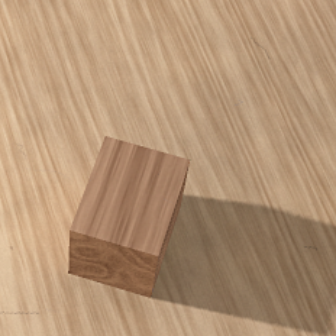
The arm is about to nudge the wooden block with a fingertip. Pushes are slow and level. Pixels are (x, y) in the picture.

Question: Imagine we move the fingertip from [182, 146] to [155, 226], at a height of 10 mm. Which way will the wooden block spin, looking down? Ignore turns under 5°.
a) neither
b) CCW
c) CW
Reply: c
